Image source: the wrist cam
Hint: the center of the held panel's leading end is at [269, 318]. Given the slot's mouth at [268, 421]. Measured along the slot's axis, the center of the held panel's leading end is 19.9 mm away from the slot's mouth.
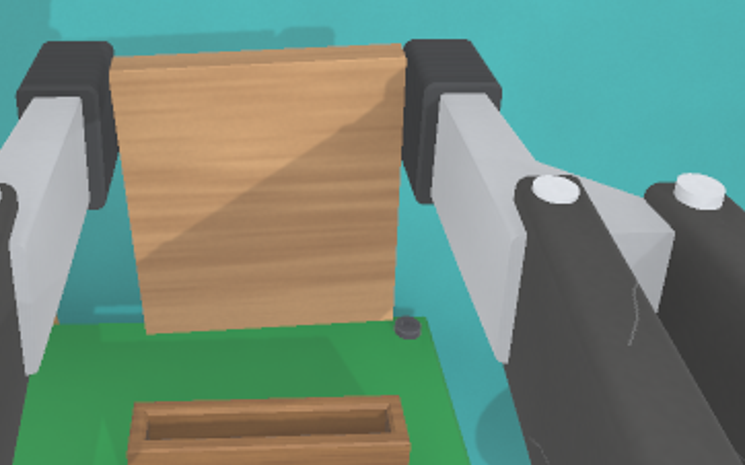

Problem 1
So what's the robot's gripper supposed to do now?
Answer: Swing the held panel's tail end 2° right and 6° away from the camera, pivoting on its leading end. Shift the held panel 3.7 mm towards the camera. Then push it straight in.
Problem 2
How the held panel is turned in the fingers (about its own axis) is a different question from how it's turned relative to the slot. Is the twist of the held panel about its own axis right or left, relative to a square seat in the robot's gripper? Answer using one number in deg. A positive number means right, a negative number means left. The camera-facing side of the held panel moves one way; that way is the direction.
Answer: 0
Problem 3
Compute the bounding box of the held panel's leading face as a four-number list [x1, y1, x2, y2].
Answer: [146, 301, 392, 335]
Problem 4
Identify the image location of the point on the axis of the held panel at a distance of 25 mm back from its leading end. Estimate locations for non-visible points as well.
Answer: [264, 206]
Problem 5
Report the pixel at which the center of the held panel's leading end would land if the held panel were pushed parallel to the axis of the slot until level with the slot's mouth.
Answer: [268, 404]
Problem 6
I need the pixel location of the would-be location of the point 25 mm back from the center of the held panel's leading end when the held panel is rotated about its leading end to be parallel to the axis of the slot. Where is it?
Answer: [271, 195]
